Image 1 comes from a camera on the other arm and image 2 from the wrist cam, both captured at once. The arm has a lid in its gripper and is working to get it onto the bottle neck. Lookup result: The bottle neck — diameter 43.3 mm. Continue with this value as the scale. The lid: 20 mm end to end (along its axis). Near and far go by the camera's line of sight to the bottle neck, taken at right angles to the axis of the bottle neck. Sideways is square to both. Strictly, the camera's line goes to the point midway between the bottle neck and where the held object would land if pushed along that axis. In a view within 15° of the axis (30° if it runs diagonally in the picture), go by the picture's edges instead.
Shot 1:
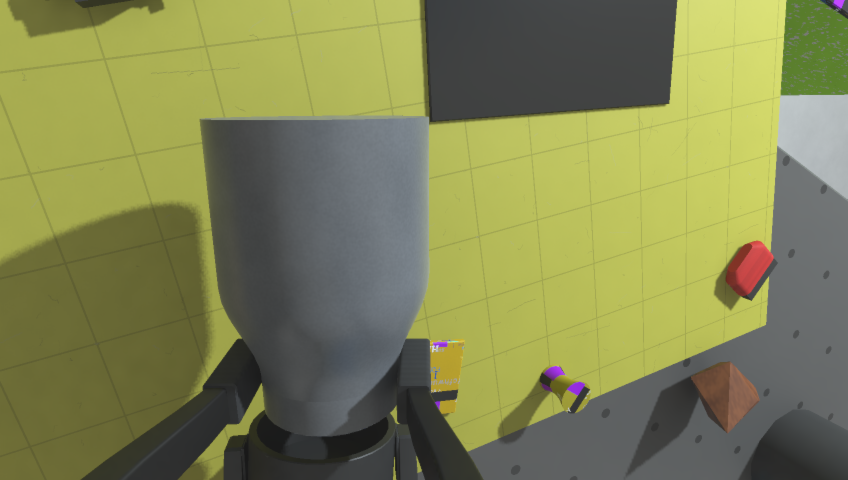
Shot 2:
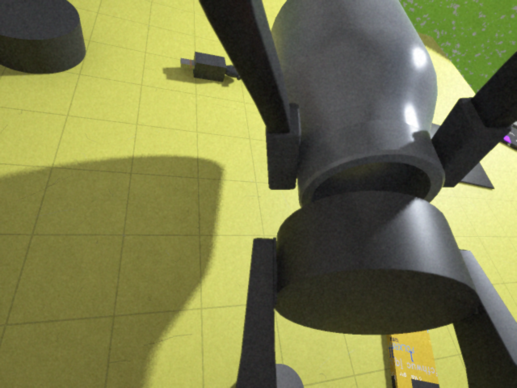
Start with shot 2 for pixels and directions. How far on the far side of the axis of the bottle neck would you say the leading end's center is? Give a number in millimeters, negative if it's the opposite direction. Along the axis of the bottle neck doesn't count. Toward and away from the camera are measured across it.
3

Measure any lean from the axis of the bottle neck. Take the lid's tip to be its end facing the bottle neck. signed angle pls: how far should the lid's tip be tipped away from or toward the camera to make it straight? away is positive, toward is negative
-7°

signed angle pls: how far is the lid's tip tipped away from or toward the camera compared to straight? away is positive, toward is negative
+7°

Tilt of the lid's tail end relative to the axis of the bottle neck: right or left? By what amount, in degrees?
1° left

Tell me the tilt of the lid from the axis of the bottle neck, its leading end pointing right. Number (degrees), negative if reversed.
1
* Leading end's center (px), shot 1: (324, 423)
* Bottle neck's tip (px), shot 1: (333, 397)
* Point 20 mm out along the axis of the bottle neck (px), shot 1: (336, 451)
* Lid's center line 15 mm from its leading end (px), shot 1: (322, 464)
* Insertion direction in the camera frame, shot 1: [-0.01, -0.97, -0.25]
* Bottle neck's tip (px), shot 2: (367, 198)
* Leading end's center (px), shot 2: (356, 241)
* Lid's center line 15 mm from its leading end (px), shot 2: (363, 290)
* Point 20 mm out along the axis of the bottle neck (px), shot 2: (381, 259)
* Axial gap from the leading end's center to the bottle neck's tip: 13 mm
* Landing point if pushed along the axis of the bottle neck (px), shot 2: (349, 206)
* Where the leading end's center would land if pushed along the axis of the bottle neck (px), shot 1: (322, 390)

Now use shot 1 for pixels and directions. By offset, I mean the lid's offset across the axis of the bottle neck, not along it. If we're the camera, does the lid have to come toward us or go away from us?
toward us

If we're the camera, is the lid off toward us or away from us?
away from us
